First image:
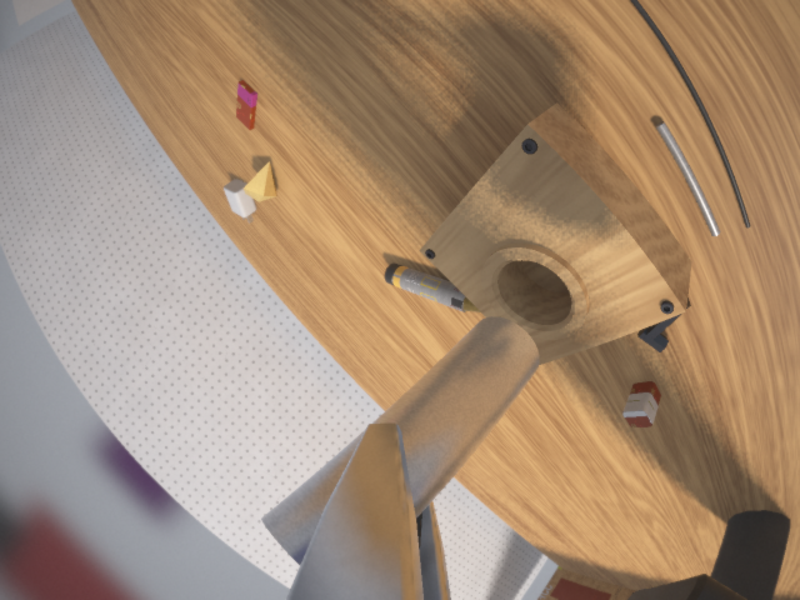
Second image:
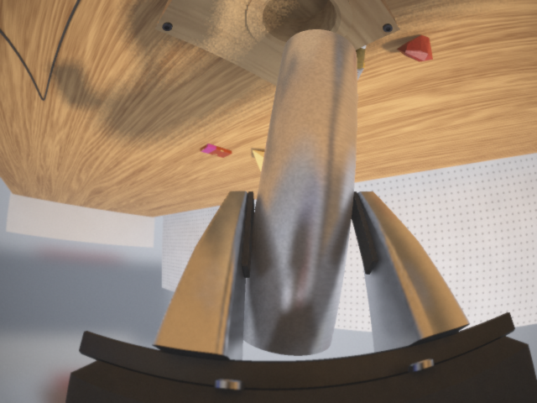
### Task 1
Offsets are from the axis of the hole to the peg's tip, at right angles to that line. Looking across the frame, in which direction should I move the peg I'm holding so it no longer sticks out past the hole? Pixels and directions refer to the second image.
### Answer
To the left.
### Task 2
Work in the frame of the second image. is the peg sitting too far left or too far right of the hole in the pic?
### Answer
too far right
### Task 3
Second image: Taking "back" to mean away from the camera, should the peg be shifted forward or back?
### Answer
forward
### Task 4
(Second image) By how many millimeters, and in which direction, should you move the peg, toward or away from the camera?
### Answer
1.5 mm toward the camera
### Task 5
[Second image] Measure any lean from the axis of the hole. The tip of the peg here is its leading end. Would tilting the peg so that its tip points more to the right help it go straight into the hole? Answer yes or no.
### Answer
no
